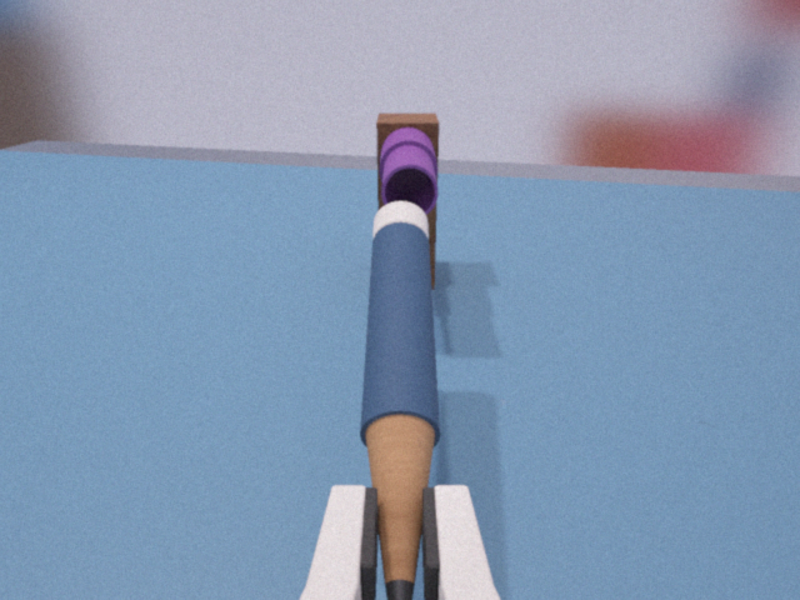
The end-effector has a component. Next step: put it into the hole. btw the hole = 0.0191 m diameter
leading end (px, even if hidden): (400, 223)
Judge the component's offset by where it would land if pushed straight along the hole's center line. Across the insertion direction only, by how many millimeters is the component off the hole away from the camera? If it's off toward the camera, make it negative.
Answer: +3 mm
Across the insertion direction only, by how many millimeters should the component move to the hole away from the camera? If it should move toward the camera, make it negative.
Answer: -3 mm
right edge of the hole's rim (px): (434, 192)
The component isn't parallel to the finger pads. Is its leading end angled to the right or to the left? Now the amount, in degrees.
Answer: 0°
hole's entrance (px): (409, 192)
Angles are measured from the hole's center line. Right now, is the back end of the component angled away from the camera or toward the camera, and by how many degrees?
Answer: Away from the camera, 16 degrees
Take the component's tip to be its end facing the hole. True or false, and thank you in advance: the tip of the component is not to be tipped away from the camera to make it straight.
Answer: False
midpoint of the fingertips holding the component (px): (400, 512)
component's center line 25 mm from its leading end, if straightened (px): (400, 249)
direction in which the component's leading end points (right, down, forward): [0.00, -0.66, 0.75]
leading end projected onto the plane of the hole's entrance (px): (400, 201)
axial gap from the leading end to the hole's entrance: 25 mm
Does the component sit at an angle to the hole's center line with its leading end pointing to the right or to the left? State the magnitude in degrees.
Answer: 1° right
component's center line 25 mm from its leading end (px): (400, 268)
